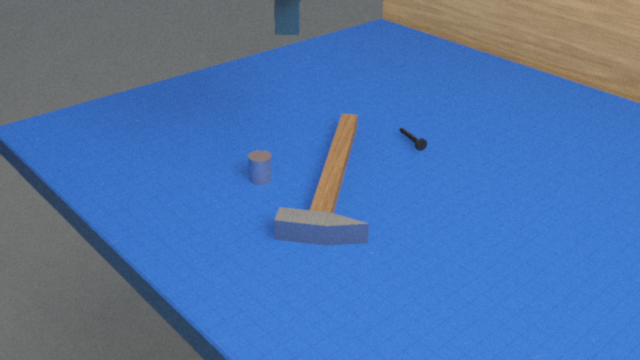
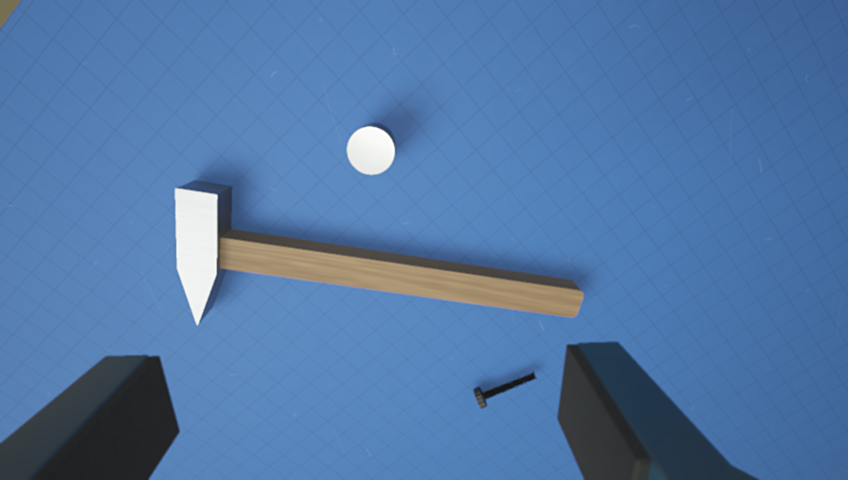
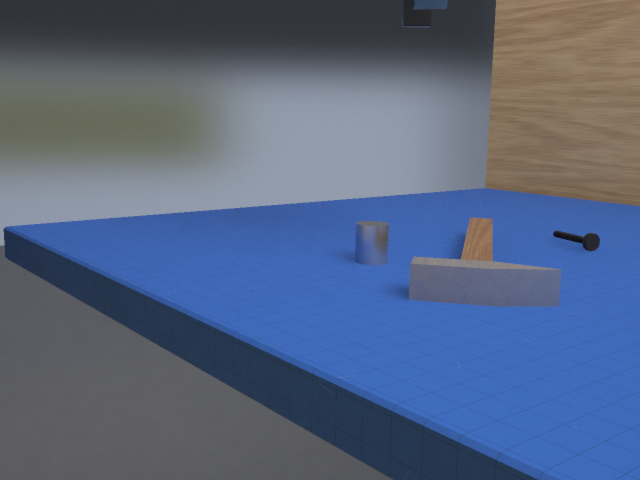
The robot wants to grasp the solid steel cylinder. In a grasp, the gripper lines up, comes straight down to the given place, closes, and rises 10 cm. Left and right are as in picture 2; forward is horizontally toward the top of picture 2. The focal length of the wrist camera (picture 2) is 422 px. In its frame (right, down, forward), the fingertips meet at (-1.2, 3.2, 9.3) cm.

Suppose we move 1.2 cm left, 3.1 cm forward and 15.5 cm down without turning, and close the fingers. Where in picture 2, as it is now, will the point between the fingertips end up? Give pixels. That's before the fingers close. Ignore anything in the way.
(368, 146)

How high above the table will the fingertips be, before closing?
1.5 cm

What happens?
It's held firmly, and lifts cleanly.

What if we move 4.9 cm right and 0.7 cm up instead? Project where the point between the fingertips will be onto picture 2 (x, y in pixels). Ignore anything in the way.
(605, 406)

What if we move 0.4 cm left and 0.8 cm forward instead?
(348, 357)

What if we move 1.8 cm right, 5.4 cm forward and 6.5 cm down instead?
(434, 110)

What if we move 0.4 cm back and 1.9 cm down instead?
(375, 353)

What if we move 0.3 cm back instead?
(369, 397)

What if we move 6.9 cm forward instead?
(349, 42)

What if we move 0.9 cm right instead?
(408, 387)
